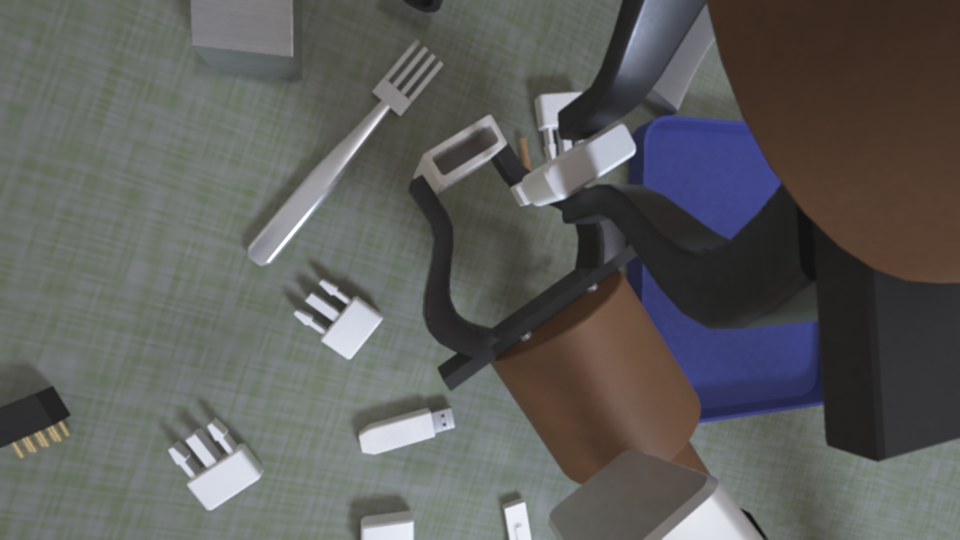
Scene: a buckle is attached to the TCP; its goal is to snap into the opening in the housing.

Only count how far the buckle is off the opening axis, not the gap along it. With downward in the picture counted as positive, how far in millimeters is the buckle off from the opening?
+12 mm

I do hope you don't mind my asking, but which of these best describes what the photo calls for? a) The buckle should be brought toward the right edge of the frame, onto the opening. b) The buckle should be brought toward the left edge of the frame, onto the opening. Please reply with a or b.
b

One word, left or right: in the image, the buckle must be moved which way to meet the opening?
left

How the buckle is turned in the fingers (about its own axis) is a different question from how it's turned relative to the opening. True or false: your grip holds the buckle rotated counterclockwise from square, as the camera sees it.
True

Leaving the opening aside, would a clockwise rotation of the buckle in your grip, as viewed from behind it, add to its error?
No

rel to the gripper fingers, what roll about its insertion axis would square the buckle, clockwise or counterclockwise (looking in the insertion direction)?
clockwise
